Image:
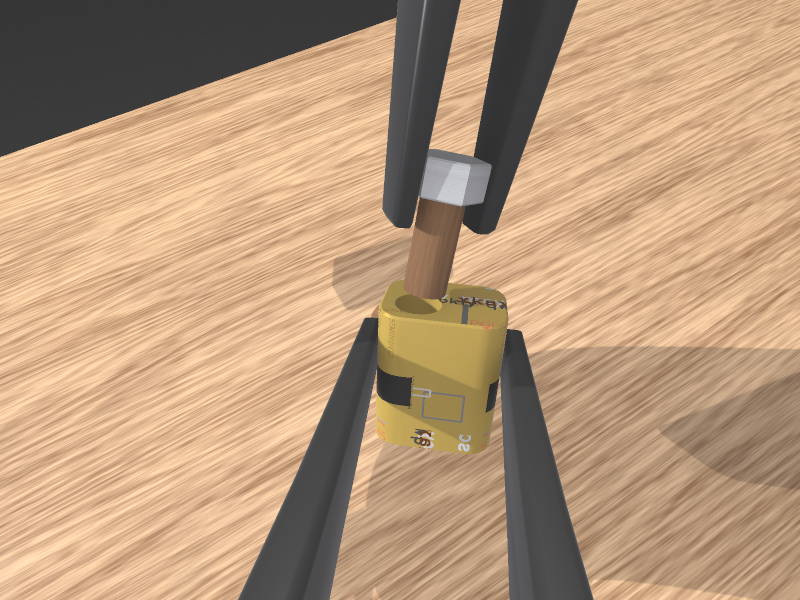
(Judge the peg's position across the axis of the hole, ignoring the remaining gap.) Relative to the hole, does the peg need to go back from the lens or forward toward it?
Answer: Forward toward the lens, 3.1 mm.
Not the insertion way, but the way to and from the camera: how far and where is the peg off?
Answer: 3.1 mm too far from the camera
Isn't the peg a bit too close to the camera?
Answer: No
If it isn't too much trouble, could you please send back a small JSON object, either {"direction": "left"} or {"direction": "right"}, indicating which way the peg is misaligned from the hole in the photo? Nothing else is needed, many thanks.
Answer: {"direction": "right"}
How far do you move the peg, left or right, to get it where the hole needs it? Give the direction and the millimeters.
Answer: 1.5 mm left
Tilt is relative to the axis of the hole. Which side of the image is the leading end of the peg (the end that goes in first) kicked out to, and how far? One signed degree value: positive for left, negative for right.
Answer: 7°
